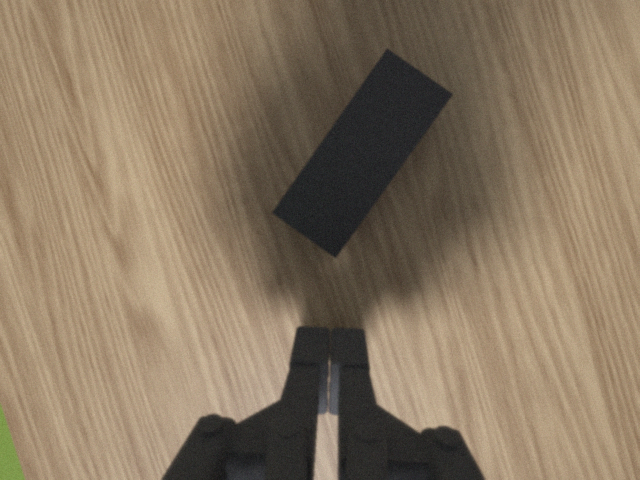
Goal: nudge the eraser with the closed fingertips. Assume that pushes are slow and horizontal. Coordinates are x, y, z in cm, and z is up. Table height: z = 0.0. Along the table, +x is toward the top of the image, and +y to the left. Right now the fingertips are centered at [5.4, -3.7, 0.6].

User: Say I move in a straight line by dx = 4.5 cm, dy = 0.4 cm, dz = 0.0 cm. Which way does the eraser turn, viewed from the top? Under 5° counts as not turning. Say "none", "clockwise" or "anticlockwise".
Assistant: clockwise

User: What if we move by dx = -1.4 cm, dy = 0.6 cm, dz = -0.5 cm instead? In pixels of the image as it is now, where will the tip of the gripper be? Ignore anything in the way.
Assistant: [312, 389]

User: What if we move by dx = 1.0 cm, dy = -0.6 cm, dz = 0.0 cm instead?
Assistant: [349, 318]
